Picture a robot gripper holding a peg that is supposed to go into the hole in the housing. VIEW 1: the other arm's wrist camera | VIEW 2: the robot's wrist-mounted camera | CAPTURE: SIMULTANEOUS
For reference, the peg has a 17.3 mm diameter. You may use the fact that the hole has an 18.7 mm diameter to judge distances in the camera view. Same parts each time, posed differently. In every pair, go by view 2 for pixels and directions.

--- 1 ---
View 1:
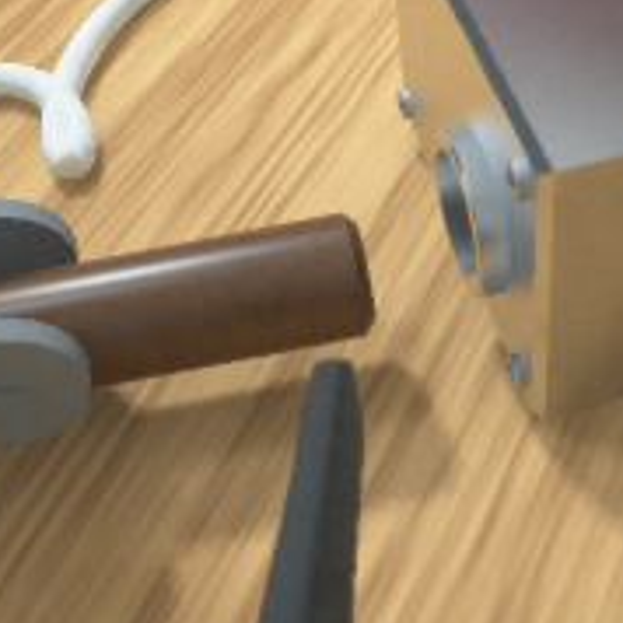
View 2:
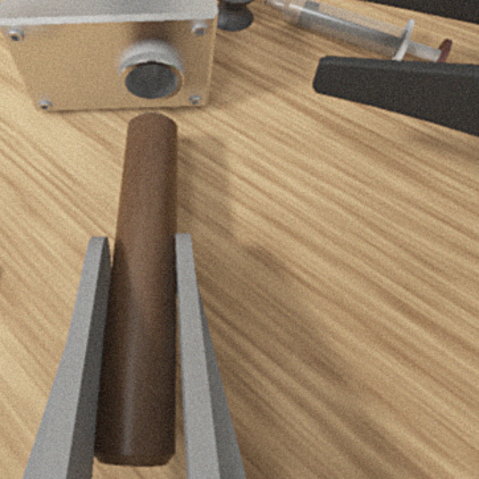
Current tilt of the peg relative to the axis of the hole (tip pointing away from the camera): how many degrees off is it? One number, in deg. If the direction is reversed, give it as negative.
0
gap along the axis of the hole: 13.2 mm

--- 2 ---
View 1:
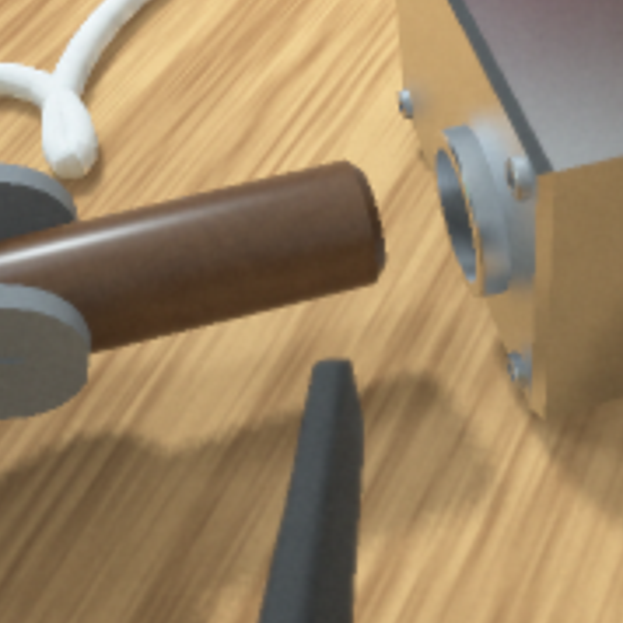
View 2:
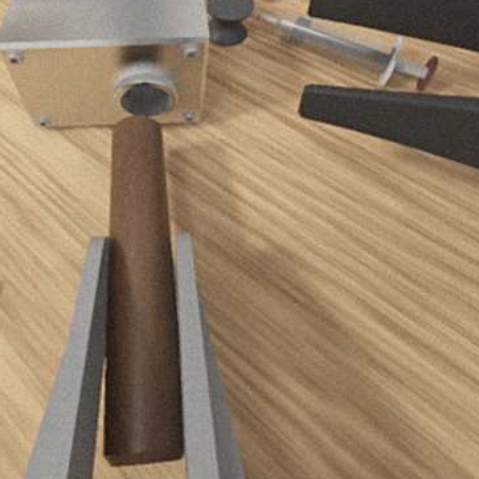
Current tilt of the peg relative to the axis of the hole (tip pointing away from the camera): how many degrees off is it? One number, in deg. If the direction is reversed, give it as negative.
3
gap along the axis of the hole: 11.0 mm

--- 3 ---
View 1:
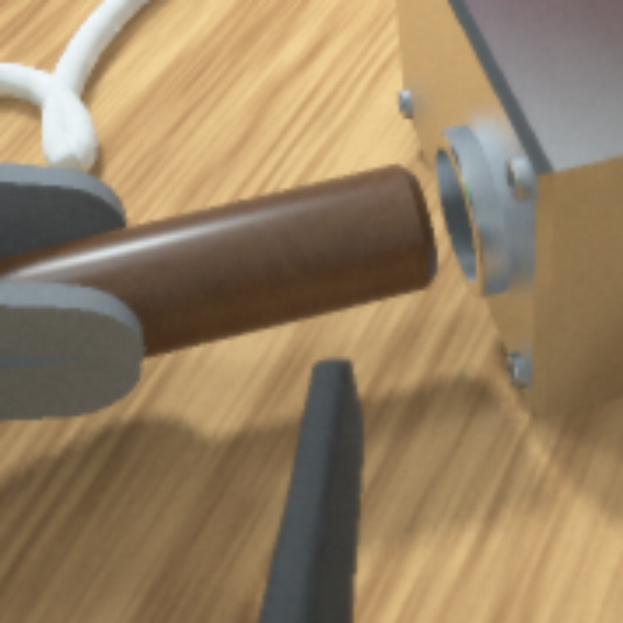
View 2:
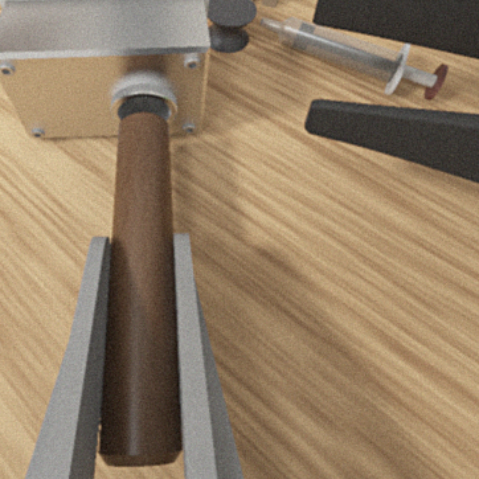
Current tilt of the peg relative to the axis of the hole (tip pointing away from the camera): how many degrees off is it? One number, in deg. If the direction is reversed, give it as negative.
0
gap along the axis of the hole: 4.5 mm

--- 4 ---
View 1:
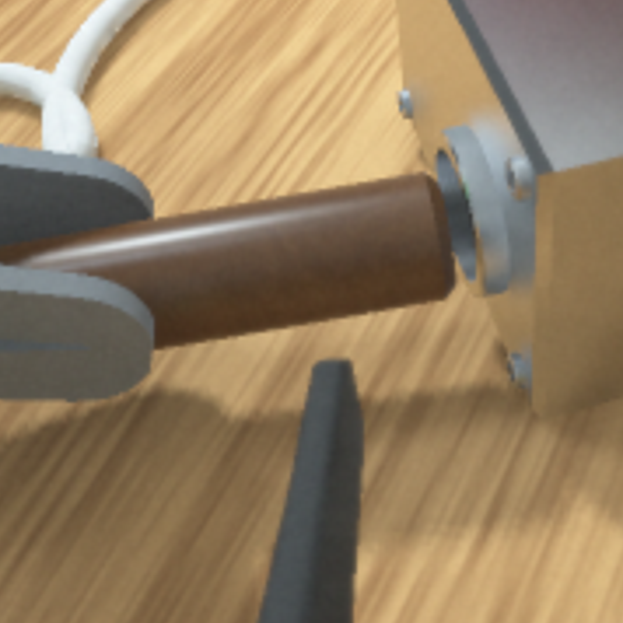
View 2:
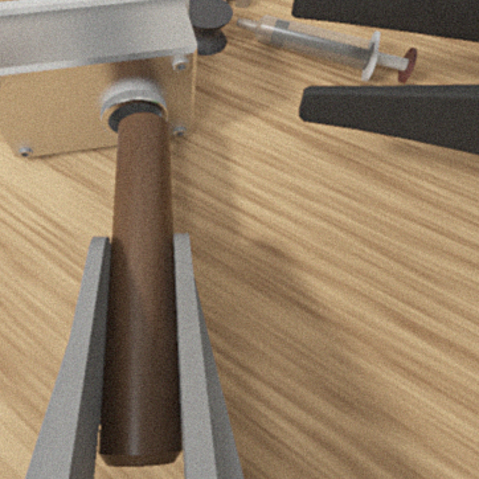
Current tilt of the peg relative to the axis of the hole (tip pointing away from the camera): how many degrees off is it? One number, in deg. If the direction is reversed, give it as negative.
-2
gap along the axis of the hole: 2.1 mm

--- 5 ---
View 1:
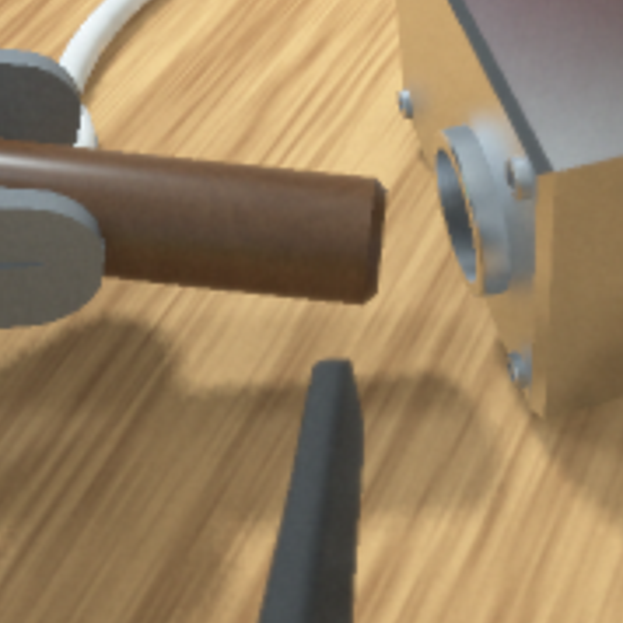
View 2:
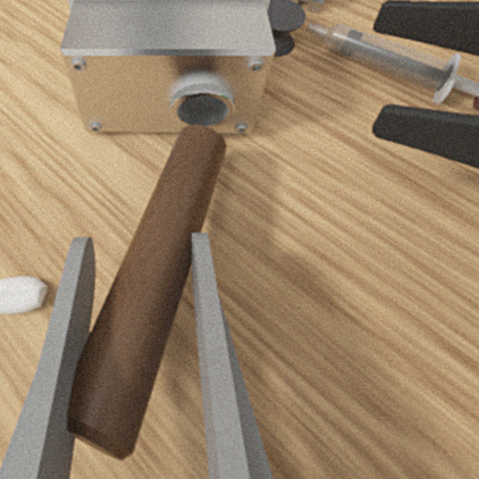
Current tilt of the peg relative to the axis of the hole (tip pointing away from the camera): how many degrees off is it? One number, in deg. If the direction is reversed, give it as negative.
10
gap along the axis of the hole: 10.4 mm
